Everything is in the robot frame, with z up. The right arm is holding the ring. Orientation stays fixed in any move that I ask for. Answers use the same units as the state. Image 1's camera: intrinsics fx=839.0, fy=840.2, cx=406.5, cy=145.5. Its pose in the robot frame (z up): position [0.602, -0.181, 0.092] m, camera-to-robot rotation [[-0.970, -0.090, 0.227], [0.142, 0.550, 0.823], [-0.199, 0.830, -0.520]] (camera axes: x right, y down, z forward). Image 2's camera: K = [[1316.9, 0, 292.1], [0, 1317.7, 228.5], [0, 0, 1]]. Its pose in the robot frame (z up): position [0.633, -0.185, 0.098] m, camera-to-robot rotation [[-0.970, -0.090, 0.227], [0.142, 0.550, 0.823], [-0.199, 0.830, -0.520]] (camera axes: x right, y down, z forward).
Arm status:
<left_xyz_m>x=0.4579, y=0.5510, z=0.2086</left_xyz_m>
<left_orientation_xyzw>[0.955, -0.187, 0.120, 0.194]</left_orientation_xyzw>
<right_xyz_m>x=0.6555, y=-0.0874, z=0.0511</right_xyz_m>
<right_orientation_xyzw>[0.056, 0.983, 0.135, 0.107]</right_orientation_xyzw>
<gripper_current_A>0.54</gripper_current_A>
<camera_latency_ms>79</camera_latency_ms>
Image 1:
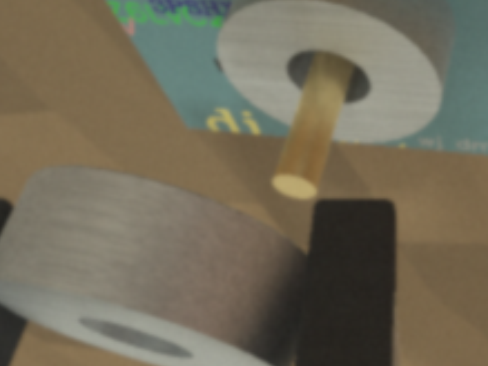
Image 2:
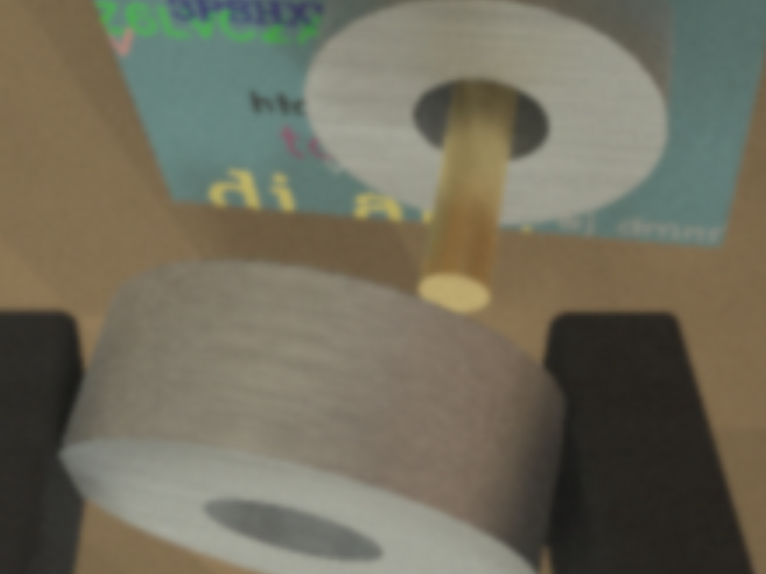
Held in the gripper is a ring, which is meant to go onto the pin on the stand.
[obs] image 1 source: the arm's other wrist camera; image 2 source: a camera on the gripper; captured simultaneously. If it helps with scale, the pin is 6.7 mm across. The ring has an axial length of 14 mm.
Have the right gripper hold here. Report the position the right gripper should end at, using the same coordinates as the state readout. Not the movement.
x=0.6555, y=-0.0874, z=0.0511
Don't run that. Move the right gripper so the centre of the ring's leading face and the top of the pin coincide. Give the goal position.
x=0.6488, y=-0.0722, z=0.0343
